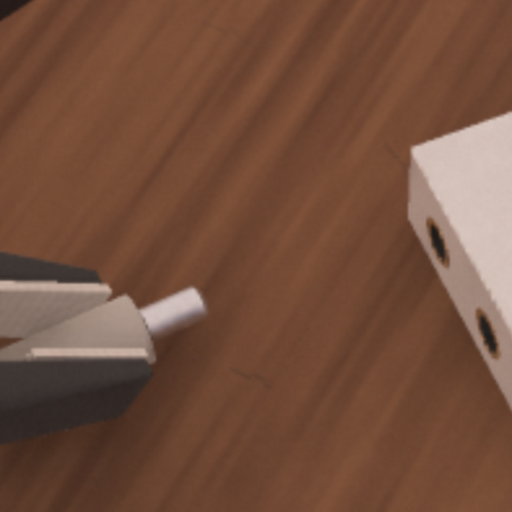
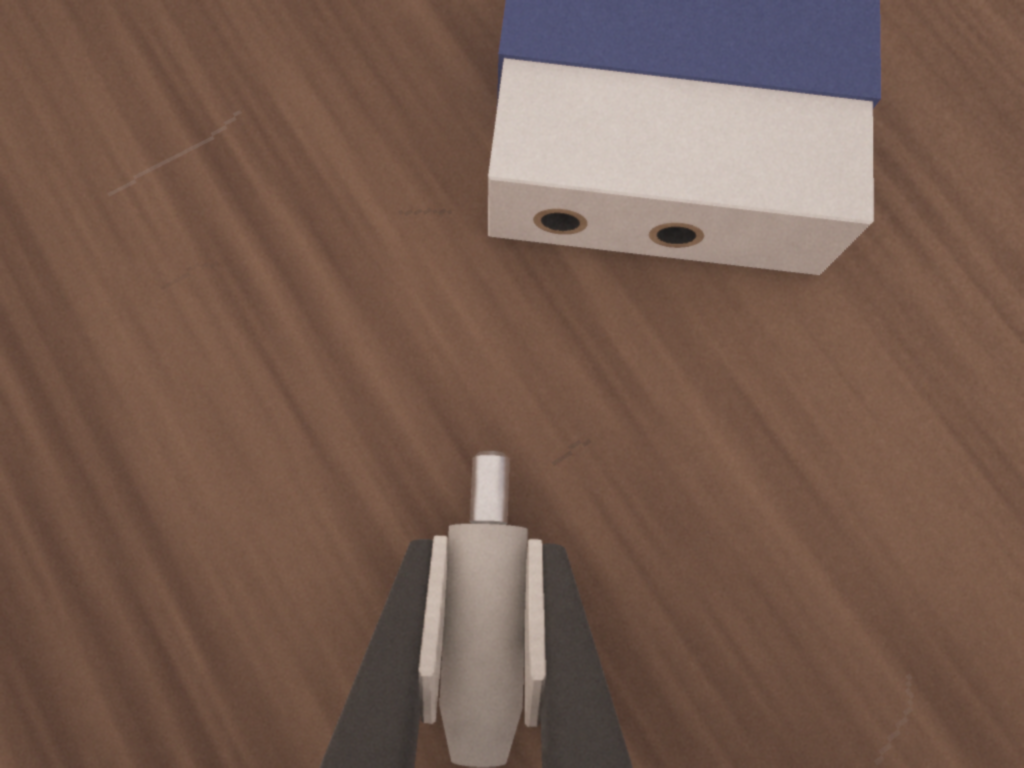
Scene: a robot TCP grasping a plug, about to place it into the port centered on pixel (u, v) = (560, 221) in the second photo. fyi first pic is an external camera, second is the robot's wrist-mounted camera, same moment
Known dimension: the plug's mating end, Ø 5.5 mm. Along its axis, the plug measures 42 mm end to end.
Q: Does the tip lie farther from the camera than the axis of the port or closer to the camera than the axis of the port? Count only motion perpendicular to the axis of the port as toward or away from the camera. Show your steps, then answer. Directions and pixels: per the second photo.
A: The second photo: tip at (491, 453), port at (560, 221)
The first photo: tip at (203, 300), port at (438, 242)
Let g be the gap along the axis, d the offset away from the second photo's camera, and s the offset to the right in the second photo
s ≈ -6.5 mm
In the second photo it looks 34.5 mm out along the axis: 0.89 g + 0.46 d + 0.01 s = 34.5
In the first photo it looks -4.1 mm across the axis (down is positive): 0.52 d + 0.85 s = -4.1
Solving: g = 37.4 mm, d = 2.7 mm
So: farther
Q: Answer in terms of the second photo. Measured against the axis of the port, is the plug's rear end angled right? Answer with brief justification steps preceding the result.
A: Tip at (491, 453)
30 mm back along its center line: (482, 666)
If it were straight, that would be at (465, 665)
The difference has a component of 16.9 px right
At about 7.2 px/mm, that's 16.9 / 7.2 = 2.3 mm
Its rear end leans asin(2.3 / 30) = 4° that way, so its tip points left
So: yes
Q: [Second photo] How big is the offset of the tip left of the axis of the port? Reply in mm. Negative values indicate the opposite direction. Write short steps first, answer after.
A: Tip at (491, 453), port at (560, 221)
Gap along the axis ≈ 37.5 mm
Pushed straight in, it lands at (519, 225)
Its miss has a component of 40.7 px left
Scale that way ≈ 6.28 px/mm
Offset = 40.7 / 6.28 = 6.5 mm
So: 6.5
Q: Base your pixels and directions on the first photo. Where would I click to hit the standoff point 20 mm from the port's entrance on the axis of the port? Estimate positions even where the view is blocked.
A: (321, 285)
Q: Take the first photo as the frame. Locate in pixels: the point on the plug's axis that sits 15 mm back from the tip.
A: (116, 338)
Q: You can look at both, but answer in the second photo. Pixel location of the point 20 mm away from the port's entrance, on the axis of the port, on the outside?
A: (547, 341)
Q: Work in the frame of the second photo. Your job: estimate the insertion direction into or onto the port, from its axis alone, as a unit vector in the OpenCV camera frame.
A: [0.11, -0.96, 0.27]
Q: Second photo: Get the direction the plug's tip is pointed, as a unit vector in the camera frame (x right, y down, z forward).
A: [0.03, -0.96, 0.27]
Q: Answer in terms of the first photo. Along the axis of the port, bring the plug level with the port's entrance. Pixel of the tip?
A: (420, 221)
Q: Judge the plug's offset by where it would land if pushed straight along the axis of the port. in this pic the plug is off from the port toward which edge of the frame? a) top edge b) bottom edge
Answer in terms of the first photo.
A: a
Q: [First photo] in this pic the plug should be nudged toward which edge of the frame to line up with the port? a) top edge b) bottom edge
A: b
